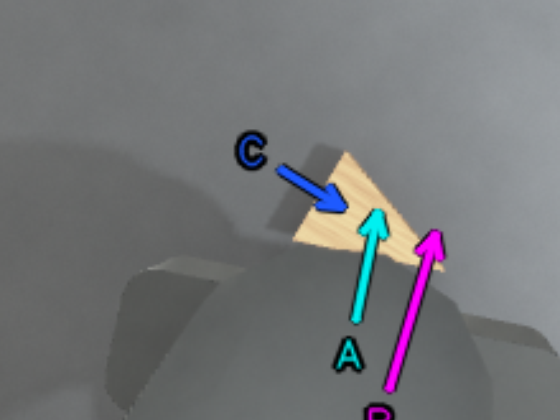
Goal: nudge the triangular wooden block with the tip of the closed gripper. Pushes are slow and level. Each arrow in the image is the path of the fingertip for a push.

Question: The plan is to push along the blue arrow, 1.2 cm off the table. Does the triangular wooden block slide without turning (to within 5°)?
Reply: Yes

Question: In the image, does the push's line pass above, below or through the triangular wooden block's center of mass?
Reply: Through it

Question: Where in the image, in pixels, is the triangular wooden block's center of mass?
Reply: [362, 219]

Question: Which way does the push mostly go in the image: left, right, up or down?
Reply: right
